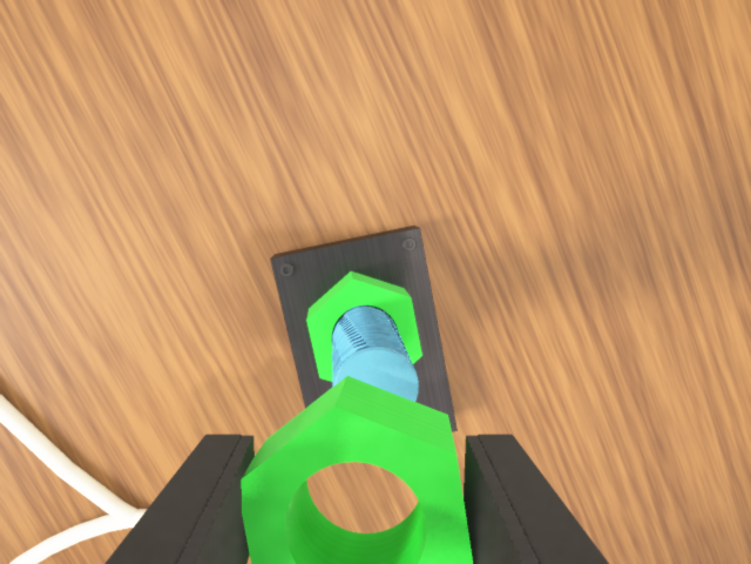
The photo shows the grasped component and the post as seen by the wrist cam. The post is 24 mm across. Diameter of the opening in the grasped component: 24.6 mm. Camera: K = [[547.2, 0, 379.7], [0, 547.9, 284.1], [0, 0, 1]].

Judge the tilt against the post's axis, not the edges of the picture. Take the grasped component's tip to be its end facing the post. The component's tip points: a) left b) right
b

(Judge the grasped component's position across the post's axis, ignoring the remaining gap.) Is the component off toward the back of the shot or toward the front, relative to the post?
Toward the back

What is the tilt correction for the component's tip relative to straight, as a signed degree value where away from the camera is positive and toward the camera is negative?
-5°

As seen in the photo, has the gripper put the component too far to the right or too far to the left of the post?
It has put it too far to the left.

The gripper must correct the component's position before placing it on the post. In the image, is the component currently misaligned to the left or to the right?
To the left

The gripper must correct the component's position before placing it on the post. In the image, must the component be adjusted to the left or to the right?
To the right
